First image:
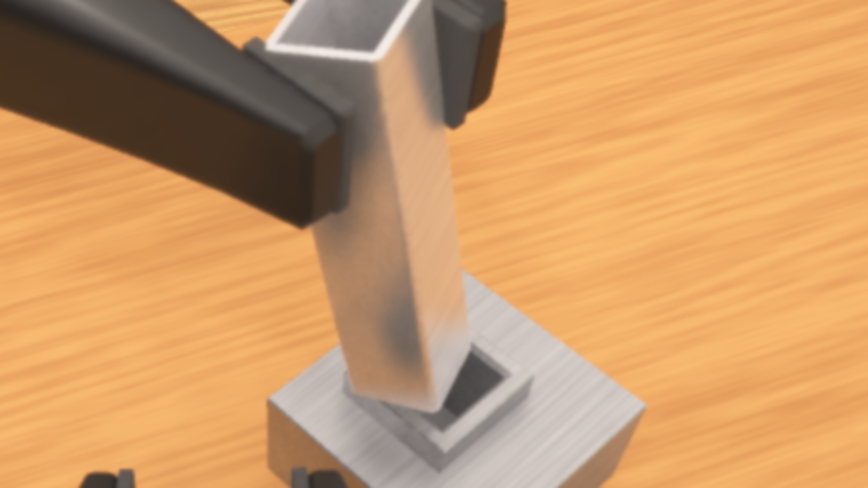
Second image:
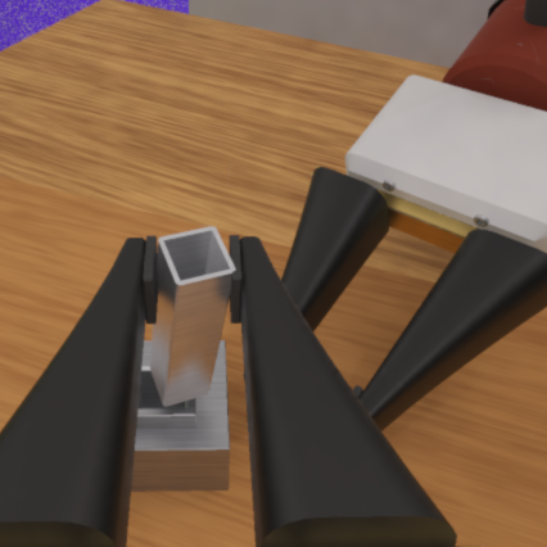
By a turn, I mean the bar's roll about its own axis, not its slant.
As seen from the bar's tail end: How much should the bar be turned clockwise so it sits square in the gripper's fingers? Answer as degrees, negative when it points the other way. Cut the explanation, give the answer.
+20
